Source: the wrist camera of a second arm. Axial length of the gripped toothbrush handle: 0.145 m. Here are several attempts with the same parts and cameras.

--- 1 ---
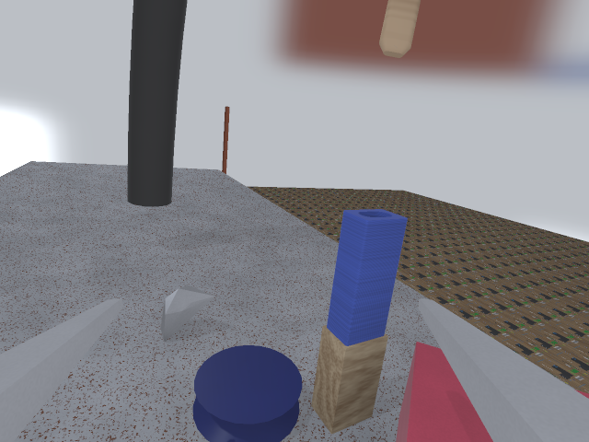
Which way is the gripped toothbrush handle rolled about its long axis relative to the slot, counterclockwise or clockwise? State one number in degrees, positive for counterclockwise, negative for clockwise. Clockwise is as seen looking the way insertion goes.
-35
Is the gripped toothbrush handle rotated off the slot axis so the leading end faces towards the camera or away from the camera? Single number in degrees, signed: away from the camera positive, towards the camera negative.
-20
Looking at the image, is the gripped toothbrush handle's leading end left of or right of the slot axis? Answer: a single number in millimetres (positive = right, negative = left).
-4.0
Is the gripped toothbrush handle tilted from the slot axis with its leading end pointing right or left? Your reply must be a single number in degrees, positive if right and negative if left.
-2
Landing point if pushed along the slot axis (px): [366, 214]
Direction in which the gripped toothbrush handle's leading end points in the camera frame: [-0.22, 0.97, -0.07]

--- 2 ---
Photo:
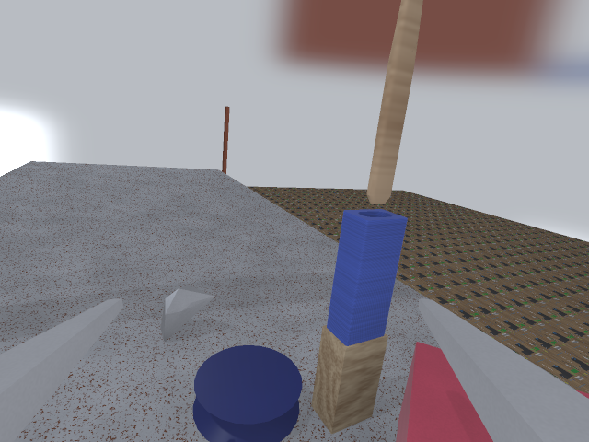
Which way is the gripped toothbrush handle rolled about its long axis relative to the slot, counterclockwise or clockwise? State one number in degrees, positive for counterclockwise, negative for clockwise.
0
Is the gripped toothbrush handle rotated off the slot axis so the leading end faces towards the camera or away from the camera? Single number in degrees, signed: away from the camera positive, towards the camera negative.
0
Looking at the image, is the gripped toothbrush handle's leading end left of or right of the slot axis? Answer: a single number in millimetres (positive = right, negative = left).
0.0
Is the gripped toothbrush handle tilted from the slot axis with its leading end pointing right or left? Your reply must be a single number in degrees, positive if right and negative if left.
0
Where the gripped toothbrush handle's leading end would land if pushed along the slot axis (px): [375, 214]
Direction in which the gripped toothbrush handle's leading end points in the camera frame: [-0.10, 0.96, 0.26]

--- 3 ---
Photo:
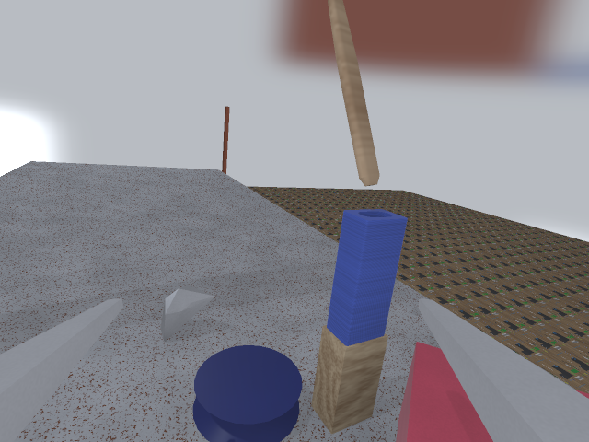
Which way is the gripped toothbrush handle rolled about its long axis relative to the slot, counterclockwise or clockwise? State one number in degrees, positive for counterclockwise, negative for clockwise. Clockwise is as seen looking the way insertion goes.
15
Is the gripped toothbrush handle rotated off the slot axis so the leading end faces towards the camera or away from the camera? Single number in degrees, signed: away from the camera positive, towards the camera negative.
-10
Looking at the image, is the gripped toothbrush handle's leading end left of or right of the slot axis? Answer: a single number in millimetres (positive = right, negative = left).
-4.1
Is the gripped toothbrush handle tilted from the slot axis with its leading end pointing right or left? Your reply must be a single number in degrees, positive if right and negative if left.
20
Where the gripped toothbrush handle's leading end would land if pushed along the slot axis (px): [366, 211]
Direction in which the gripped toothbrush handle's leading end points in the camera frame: [0.19, 0.98, 0.00]
